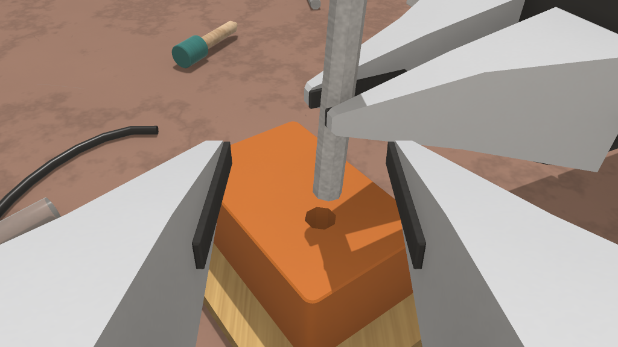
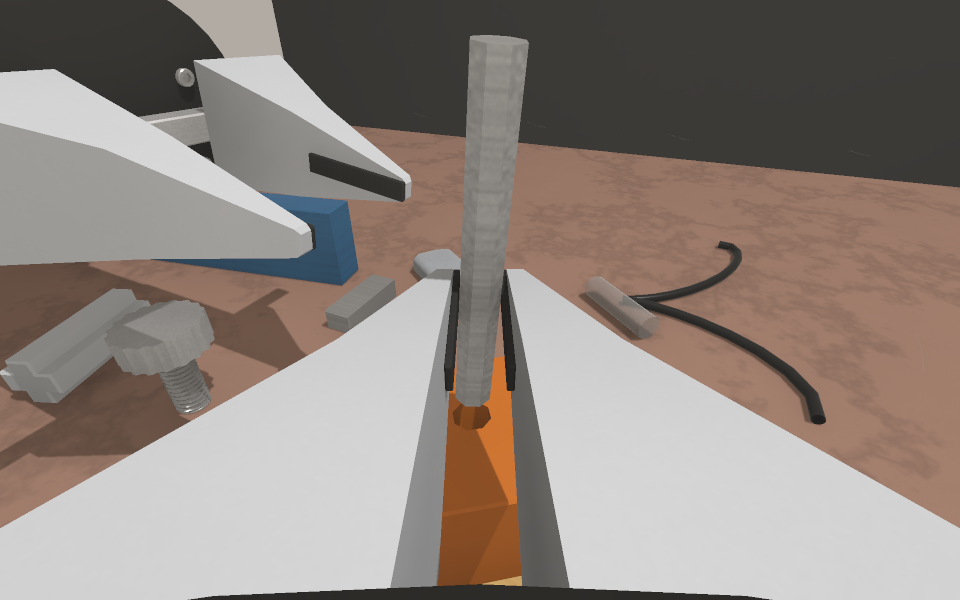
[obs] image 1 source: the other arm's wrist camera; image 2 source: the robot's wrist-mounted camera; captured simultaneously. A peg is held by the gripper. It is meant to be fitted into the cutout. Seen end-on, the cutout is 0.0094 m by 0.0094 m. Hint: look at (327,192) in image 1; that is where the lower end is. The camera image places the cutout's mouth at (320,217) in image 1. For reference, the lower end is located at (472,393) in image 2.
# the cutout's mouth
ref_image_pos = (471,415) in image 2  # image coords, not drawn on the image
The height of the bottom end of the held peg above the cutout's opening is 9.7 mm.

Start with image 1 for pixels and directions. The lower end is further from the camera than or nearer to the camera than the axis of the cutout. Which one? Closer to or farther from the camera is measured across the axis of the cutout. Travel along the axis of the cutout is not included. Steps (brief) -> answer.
Image 1: lower end at (327,192), cutout at (320,217)
Image 2: lower end at (472,393), cutout at (471,415)
Let g be the gap along the axis, d the offset away from image 1's camera, and s the offset to the right in image 1
s ≈ 1.7 mm
In image 1 it looks 7.8 mm out along the axis: 0.7 g + 0.71 d - 0.01 s = 7.8
In image 2 it looks 5.1 mm out along the axis: 0.69 g - 0.37 d - 0.63 s = 5.1
Solving: g = 9.7 mm, d = 1.4 mm
Final answer: further

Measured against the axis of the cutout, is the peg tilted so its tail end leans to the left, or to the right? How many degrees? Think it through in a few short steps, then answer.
Lower end at (327,192)
50 mm back along its center line: (345,27)
If it were straight, that would be at (335,33)
The difference has a component of 9.5 px to the right
At about 4.23 px/mm, that's 9.5 / 4.23 = 2.2 mm
Its tail end leans asin(2.2 / 50) = 3° that way, so its lower end points to the left
Final answer: right, 3°

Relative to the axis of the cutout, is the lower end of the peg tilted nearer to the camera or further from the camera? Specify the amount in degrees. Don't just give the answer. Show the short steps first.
If it were straight, the peg would be seen about 48° from end-on
It's seen about 53° from end-on
Its tail end leans 53 - 48 = 5° further from the camera, so its lower end points nearer to the camera
Final answer: nearer, 5°
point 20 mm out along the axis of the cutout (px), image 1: (322,168)
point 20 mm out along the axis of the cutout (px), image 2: (470,354)
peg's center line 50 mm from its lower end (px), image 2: (487,198)
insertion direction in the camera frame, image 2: [0.00, 0.84, 0.53]
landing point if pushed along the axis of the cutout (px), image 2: (472,421)
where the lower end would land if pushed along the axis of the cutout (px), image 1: (325,215)

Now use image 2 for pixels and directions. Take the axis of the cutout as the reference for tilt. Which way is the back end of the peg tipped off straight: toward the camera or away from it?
The back end is tipped toward the camera.

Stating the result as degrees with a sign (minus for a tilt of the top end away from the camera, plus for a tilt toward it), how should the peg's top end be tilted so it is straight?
-5°
